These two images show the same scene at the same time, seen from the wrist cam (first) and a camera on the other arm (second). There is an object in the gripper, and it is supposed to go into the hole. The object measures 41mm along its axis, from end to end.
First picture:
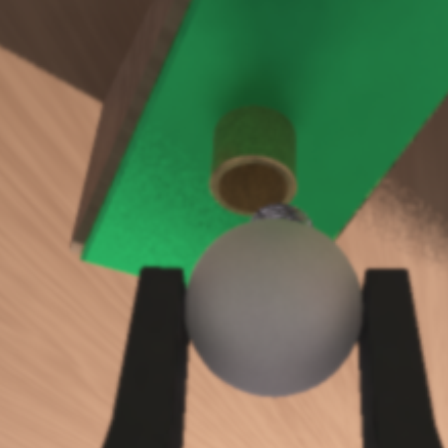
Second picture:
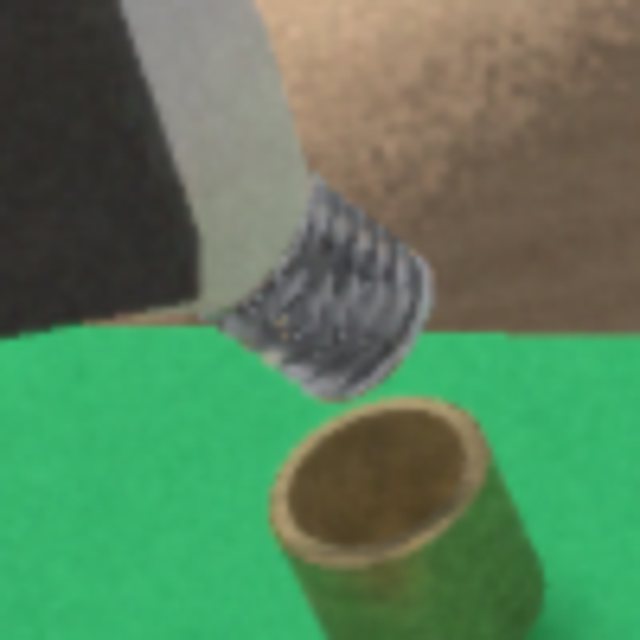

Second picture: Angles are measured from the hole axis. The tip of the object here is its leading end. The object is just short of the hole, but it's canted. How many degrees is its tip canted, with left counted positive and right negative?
-25°
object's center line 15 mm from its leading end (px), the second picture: (209, 209)
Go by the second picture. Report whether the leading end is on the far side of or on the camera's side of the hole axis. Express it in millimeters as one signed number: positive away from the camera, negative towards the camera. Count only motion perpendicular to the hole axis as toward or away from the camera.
+4.2
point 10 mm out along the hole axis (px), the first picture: (251, 231)
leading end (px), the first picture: (280, 232)
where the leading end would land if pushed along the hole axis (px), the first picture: (280, 199)
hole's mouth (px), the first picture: (253, 188)
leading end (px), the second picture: (372, 330)
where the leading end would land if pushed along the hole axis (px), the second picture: (411, 415)
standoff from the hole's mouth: 7.9 mm
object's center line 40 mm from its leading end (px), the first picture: (269, 351)
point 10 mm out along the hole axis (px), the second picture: (325, 369)
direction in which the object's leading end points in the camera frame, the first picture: [0.05, -0.50, 0.87]
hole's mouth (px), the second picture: (375, 476)
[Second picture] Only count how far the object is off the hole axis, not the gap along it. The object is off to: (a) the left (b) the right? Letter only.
b
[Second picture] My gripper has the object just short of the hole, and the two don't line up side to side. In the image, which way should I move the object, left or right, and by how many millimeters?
Left, 3.8 mm
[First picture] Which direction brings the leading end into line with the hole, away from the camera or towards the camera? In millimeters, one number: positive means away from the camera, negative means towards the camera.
-2.6
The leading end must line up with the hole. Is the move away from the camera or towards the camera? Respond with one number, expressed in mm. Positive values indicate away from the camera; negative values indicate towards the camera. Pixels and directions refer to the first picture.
-2.6
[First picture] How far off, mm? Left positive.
-5.0 mm
